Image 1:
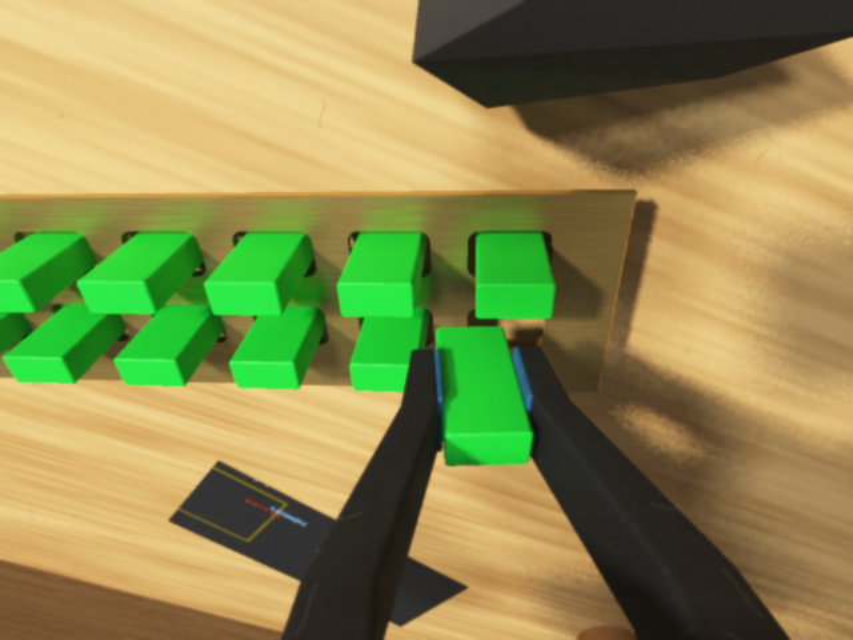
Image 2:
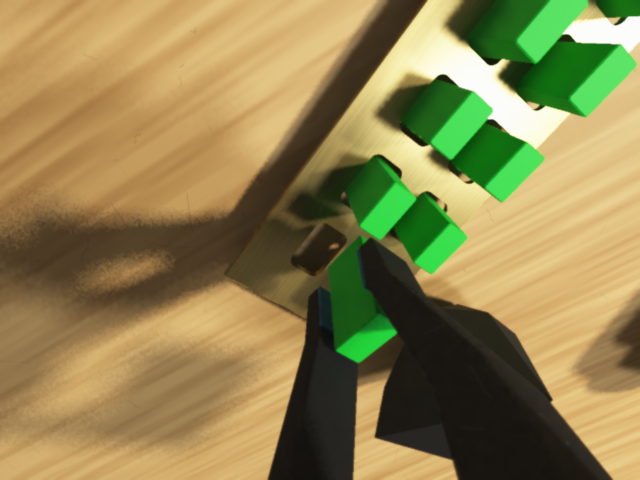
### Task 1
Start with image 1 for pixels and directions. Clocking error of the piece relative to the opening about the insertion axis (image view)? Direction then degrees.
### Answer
CW 2 deg

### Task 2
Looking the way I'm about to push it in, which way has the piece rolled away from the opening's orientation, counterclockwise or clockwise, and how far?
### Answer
Clockwise, 2°.

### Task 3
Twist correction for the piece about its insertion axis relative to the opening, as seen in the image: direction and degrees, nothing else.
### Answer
counterclockwise 2°

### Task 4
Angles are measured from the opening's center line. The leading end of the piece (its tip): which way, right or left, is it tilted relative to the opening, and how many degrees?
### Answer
Left, 6°

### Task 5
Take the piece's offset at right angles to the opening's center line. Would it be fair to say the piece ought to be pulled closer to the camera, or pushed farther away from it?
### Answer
pushed

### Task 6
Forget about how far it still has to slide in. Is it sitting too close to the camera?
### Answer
Yes

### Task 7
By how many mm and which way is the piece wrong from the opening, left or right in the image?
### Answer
8.4 mm left
